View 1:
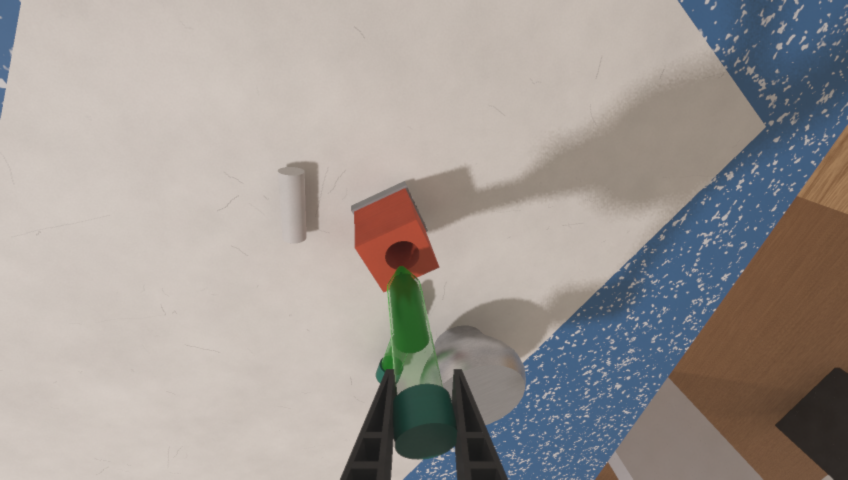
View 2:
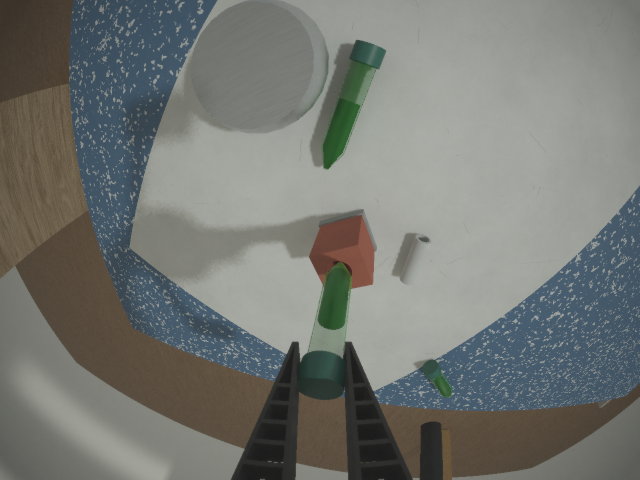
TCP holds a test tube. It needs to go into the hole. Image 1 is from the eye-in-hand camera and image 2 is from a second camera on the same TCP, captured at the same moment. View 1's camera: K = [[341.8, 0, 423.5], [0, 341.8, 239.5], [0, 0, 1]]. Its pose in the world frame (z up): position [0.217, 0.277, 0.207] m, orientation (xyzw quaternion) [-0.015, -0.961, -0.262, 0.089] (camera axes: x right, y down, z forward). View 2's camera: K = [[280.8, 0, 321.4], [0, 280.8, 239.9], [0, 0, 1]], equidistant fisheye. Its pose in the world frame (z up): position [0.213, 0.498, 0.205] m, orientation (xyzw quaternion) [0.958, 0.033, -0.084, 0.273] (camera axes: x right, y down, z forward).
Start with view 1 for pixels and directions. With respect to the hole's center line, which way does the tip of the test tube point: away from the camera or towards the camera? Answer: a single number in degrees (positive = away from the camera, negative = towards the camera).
-1

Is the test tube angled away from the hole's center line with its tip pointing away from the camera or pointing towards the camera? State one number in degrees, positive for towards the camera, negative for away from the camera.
1

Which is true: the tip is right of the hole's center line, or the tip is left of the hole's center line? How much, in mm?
Left, 2 mm

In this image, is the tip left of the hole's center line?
Yes

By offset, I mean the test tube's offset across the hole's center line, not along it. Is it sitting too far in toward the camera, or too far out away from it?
Too far out away from it

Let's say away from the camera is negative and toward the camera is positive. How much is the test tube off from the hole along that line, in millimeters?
-7 mm

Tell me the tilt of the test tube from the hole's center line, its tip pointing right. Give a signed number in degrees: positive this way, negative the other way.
2

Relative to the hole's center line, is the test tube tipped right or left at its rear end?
Left
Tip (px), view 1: x=401, y=269
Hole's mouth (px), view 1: x=402, y=255
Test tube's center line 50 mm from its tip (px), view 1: x=411, y=338
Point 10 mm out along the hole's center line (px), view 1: x=404, y=266
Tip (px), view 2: x=340, y=264
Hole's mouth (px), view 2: x=338, y=272
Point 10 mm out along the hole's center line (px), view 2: x=336, y=281
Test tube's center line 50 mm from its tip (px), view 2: x=331, y=318
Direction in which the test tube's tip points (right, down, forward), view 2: [0.15, -0.50, 0.85]
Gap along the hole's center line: 1 mm
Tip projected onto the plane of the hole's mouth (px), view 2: x=340, y=263
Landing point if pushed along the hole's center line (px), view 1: x=400, y=267
